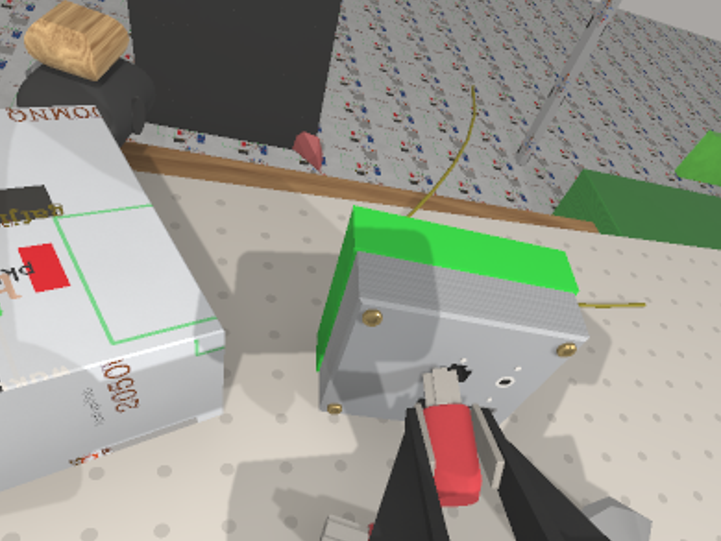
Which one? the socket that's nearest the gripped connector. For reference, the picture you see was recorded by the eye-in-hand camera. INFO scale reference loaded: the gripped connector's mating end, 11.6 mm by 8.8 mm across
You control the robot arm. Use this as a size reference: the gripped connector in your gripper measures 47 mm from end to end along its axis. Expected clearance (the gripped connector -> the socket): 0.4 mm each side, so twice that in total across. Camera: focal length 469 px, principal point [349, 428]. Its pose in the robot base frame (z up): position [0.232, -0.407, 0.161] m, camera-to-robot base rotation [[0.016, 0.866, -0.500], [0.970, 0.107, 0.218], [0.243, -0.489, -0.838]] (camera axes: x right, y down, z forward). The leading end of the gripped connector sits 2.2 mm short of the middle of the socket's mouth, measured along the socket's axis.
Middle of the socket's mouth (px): [452, 374]
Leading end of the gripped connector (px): [439, 376]
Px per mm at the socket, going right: 2.8
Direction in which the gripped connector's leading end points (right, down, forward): [-0.02, -0.87, 0.50]
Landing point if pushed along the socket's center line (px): [438, 371]
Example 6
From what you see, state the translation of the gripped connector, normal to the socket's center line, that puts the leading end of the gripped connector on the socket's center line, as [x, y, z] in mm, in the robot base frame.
[0.0, 5.6, -0.4]
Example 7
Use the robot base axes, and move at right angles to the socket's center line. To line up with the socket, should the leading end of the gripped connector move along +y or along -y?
+y
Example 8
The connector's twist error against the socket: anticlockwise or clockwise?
The twist error is anticlockwise.
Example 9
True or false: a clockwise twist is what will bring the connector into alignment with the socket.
True
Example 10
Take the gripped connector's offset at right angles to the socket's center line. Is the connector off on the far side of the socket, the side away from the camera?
No
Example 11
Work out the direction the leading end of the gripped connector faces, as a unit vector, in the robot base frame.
[-1.00, 0.00, 0.00]
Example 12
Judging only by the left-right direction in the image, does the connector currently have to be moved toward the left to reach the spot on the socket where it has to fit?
No
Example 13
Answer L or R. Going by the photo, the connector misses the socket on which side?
L
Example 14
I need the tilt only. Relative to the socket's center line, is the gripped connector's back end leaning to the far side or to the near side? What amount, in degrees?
0°
